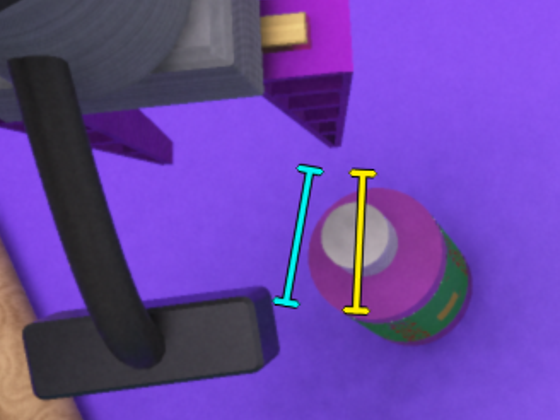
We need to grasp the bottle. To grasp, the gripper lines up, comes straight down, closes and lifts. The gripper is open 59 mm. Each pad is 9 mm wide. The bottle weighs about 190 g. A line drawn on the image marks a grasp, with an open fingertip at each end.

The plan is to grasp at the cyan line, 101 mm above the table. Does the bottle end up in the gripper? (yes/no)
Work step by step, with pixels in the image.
Open fingertips: (285, 302) and (310, 170)
Way in: clear.
Between the pads: nothing. They close 10 mm to the side of it.
Answer: no
